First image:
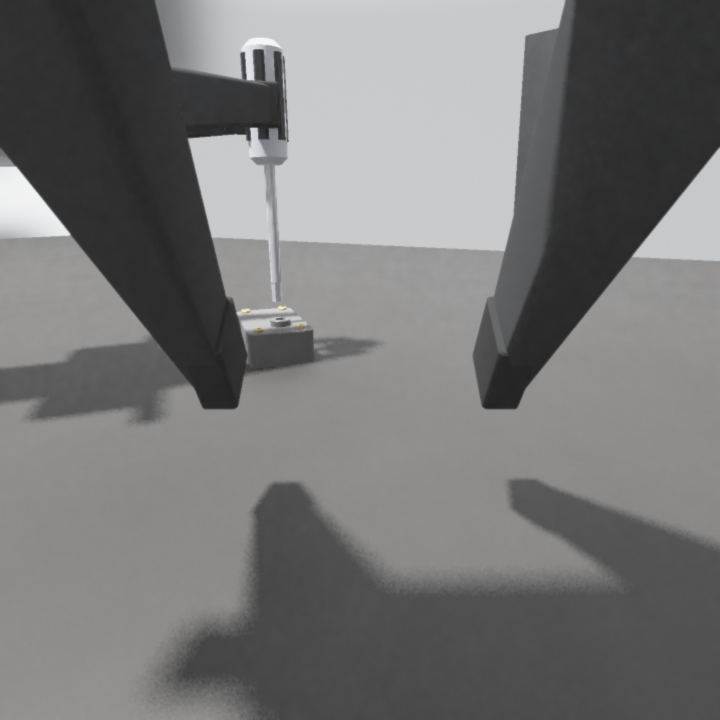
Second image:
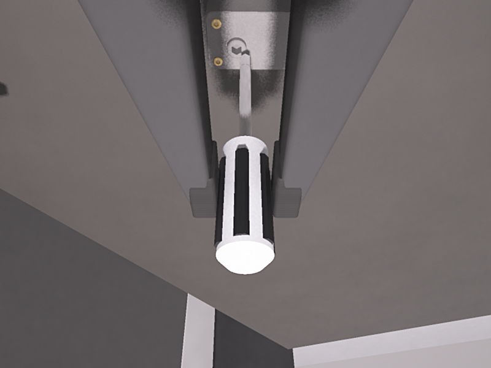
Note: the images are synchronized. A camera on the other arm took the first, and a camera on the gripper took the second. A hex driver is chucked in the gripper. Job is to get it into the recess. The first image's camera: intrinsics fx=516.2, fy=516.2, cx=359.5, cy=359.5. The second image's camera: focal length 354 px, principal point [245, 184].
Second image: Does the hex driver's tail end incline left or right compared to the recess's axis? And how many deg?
Left, 1°
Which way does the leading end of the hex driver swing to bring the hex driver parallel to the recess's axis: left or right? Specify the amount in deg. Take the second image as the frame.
Left, 1°
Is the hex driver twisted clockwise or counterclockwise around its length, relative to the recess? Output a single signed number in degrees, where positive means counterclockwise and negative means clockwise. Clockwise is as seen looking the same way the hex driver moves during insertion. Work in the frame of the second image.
1
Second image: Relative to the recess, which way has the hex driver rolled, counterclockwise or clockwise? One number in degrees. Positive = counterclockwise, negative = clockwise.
1
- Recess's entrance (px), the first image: [280, 318]
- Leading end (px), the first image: [277, 301]
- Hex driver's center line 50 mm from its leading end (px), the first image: [271, 196]
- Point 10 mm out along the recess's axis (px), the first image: [279, 299]
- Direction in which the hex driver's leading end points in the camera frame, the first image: [0.01, 0.95, 0.30]
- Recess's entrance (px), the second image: [236, 49]
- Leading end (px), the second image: [245, 57]
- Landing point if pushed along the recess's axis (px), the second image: [245, 49]
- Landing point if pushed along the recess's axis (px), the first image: [278, 317]
